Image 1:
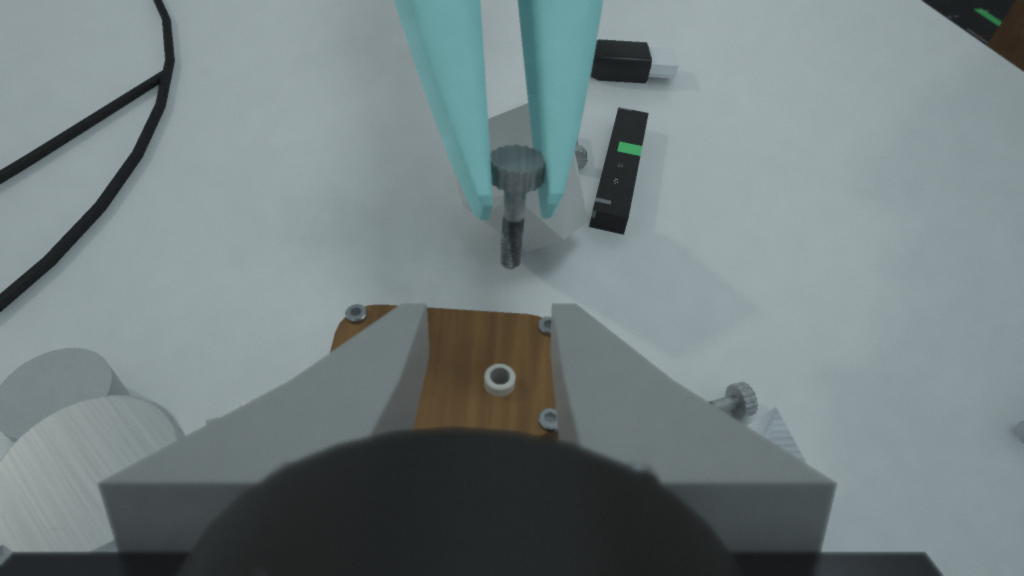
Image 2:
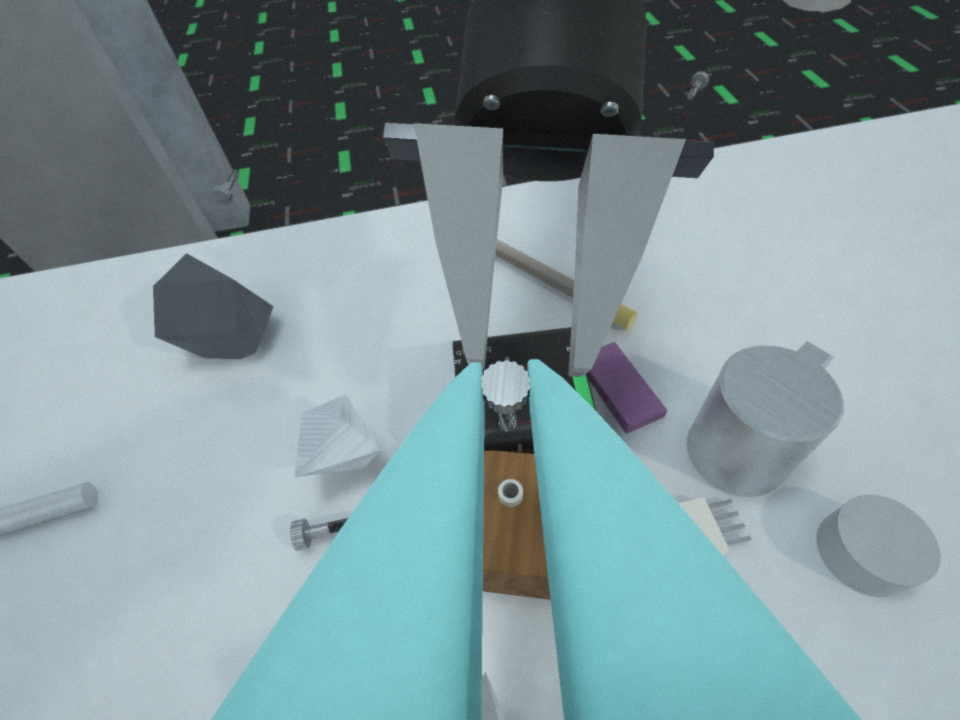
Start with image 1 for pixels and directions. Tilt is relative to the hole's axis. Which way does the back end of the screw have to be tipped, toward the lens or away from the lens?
Toward the lens
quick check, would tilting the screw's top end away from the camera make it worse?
yes
